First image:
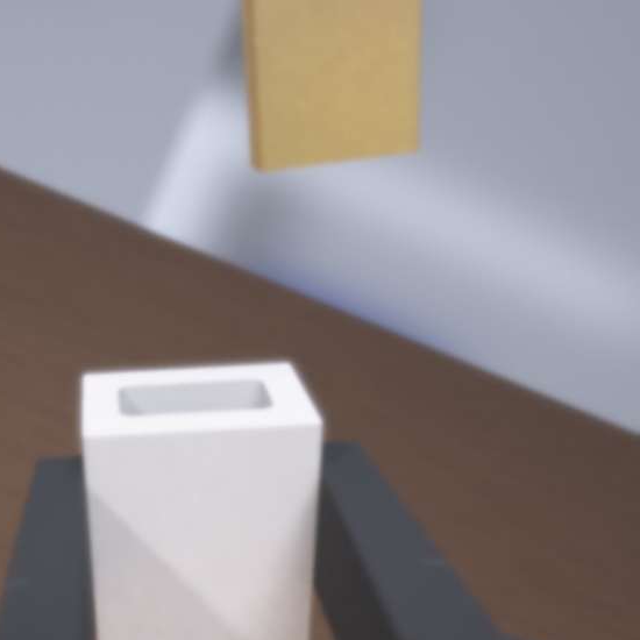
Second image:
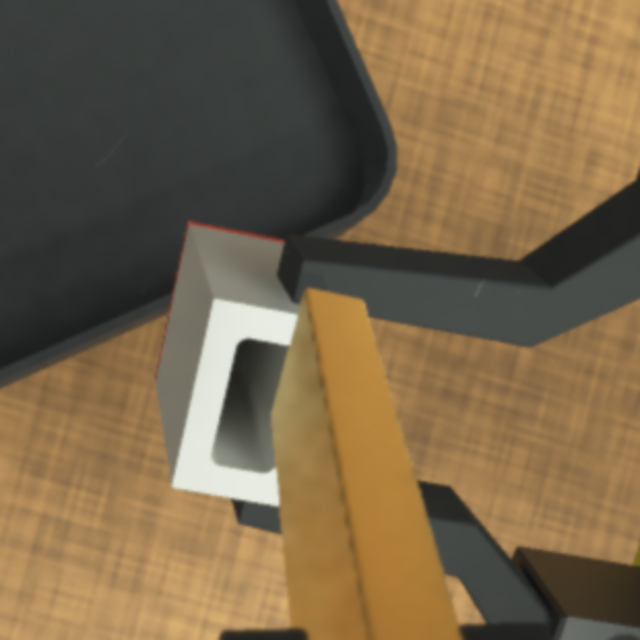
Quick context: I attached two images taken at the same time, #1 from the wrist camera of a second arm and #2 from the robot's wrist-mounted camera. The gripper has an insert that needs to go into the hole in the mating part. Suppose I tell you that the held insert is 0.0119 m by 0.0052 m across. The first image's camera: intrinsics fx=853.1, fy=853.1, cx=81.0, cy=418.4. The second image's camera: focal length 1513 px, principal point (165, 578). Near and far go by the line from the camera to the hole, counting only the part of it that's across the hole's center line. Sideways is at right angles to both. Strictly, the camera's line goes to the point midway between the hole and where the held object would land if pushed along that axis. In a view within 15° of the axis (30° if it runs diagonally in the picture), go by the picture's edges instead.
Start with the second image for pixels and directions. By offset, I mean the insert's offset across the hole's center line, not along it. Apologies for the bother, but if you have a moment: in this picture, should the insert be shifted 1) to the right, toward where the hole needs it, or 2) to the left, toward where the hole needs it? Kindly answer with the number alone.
2
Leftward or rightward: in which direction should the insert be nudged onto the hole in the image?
Leftward
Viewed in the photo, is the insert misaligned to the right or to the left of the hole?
Right
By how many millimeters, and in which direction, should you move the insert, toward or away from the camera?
9 mm away from the camera
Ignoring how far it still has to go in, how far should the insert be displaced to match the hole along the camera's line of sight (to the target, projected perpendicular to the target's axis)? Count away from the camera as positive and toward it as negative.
+9 mm
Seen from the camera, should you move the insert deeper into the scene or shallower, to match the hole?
Deeper
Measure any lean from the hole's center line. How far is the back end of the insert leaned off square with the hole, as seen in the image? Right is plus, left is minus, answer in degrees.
-5°
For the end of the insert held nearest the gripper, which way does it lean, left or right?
left
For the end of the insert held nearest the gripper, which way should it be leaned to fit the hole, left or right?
right
